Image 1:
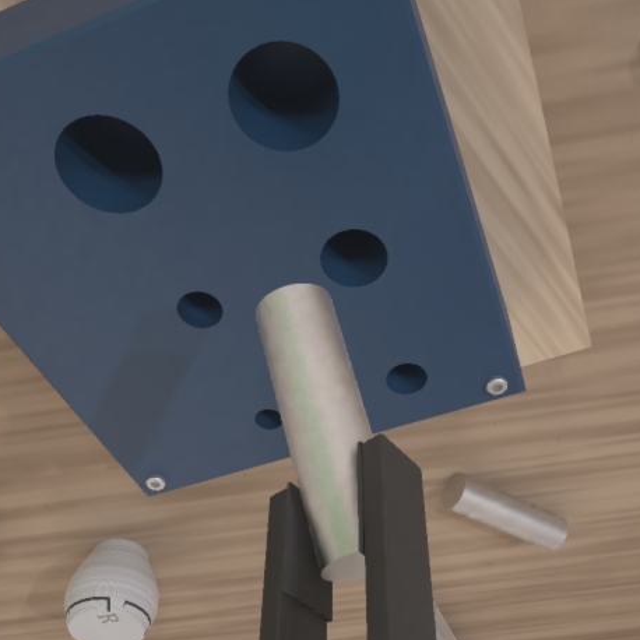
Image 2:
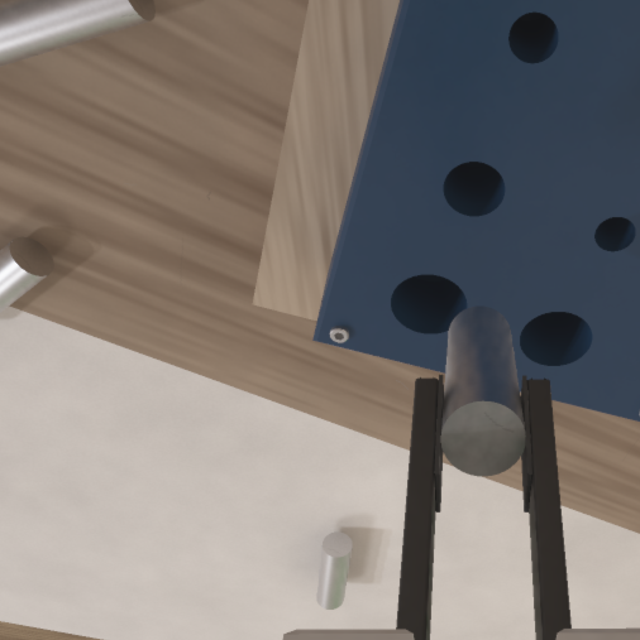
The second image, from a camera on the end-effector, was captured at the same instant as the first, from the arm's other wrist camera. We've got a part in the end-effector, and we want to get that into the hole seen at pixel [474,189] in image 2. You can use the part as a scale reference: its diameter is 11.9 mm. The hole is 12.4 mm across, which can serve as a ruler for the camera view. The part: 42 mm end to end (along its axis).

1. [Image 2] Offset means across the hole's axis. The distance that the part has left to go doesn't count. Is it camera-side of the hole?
No.
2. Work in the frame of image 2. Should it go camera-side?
Yes.
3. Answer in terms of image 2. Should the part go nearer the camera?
Yes
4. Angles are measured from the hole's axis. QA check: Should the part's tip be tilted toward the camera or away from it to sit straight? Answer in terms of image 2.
The tip should be tilted 21° toward the camera.
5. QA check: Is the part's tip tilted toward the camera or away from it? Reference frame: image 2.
The tip is tilted 21° away from the camera.
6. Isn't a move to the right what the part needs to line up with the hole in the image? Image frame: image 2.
No
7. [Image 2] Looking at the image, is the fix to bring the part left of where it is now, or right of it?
The fix is to bring it left.
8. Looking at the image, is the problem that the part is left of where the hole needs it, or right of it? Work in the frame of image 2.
It's right of it.
